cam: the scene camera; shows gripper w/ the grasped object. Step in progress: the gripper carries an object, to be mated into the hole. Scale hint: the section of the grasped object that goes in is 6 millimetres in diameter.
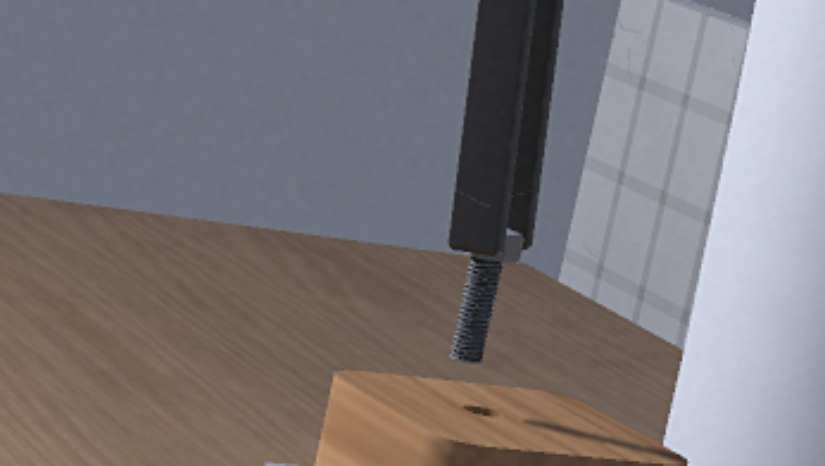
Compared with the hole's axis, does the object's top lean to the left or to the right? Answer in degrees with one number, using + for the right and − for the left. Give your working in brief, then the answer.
Tip at (465, 359)
10 mm back along its center line: (477, 304)
If it were straight, that would be at (477, 304)
The difference has a component of 0.0 px to the left
At about 5.82 px/mm, that's 0.0 / 5.82 = 0.0 mm
Its top leans asin(0.0 / 10) = 0° that way
Final answer: 0
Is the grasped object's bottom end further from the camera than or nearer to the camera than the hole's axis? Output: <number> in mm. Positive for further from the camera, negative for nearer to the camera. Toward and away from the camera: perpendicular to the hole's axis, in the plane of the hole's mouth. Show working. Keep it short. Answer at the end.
Tip at (465, 359), hole at (483, 411)
Gap along the axis ≈ 8.1 mm
Pushed straight in, it lands at (455, 404)
Its miss has a component of 1.6 px further from the camera
Scale that way ≈ 1.08 px/mm
Offset = 1.6 / 1.08 = 1.5 mm
Final answer: +1.5
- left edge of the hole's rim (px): (462, 407)
